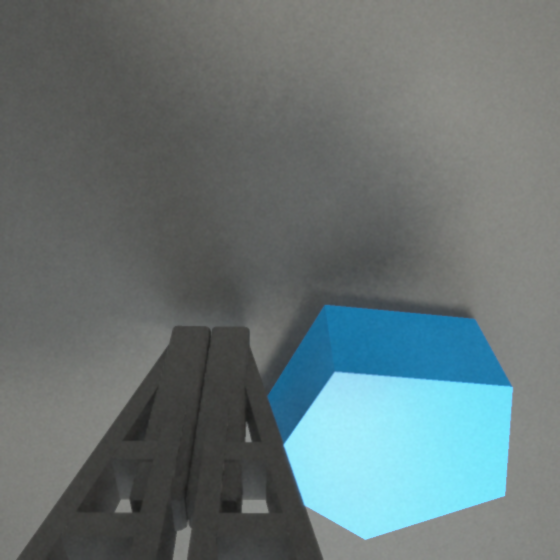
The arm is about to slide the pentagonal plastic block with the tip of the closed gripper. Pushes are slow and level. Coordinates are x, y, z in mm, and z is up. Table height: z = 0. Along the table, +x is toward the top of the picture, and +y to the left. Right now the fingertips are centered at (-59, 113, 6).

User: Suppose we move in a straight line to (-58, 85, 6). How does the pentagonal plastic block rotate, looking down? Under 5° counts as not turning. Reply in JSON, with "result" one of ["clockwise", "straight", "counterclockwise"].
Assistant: {"result": "clockwise"}

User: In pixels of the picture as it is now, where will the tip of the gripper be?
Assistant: (357, 335)

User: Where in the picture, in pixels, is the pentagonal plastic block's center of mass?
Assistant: (385, 422)

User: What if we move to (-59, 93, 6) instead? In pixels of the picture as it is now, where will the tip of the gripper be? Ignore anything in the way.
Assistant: (314, 339)

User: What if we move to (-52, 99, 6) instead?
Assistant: (283, 308)

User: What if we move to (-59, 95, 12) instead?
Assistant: (304, 362)
